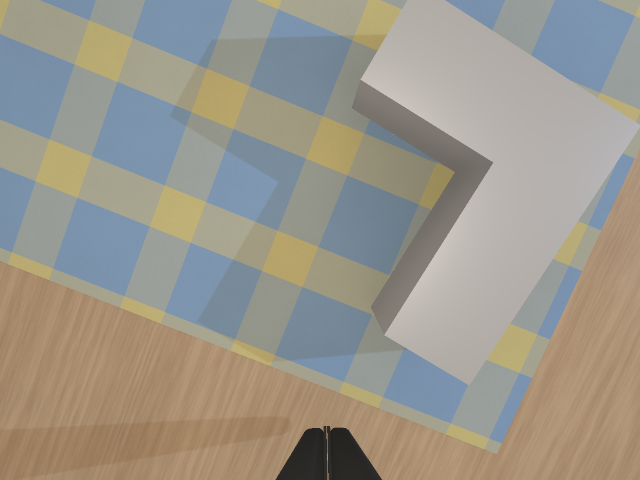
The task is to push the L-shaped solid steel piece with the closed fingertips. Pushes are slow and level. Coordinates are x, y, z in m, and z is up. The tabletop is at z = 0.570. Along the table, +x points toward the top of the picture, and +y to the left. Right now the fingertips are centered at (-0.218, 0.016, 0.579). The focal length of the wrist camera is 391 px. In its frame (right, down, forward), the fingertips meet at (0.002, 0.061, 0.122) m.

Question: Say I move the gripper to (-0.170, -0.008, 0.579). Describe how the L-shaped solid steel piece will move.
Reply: It slides along with almost no turn.

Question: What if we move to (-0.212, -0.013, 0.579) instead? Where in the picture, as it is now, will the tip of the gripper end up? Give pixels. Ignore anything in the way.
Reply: (421, 418)
